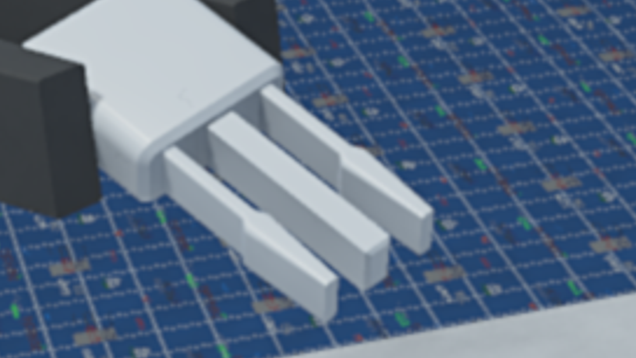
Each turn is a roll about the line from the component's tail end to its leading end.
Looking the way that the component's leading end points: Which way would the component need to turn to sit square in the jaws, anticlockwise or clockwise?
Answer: Anticlockwise

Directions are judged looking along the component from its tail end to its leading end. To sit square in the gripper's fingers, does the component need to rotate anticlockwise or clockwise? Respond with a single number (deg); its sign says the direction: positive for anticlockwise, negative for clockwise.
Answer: 13

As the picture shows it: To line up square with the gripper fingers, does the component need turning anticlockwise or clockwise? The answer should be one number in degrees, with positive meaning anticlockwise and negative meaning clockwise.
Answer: -13

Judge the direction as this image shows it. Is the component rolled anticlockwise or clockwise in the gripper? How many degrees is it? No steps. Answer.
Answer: Anticlockwise, 13°
